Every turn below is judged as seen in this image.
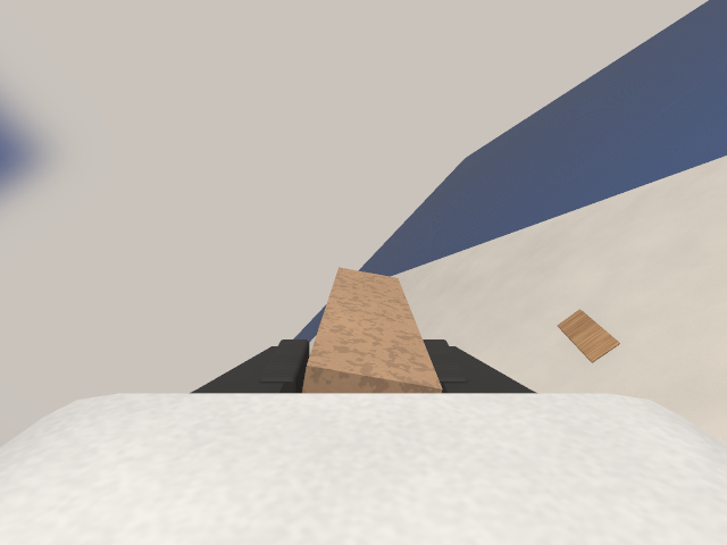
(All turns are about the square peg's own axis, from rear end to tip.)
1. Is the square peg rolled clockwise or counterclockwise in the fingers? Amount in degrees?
10° clockwise
